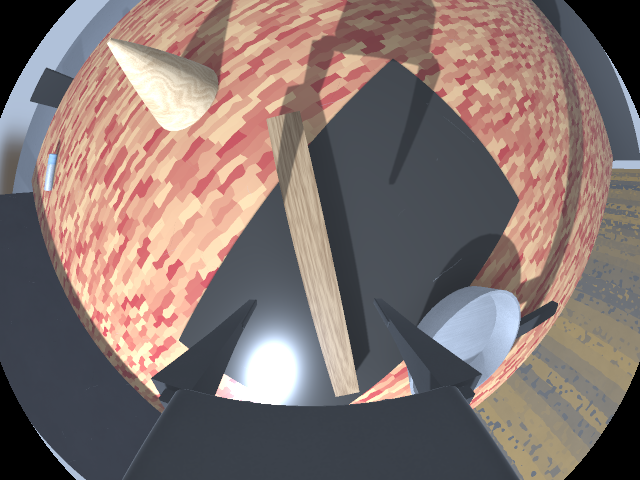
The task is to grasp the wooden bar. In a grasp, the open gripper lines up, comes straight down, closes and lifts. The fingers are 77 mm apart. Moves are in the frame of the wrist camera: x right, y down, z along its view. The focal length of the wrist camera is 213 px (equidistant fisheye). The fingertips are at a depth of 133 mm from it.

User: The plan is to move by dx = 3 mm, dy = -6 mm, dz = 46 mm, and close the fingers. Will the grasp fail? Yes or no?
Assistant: No

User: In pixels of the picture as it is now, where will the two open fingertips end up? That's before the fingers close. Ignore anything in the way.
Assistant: (275, 280) and (364, 279)

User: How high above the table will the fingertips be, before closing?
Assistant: 16 mm

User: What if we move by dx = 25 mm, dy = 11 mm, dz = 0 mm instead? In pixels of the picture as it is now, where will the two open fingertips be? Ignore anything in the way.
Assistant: (294, 319) and (406, 313)

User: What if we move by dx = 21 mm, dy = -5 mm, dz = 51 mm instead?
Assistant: (296, 280) and (382, 278)
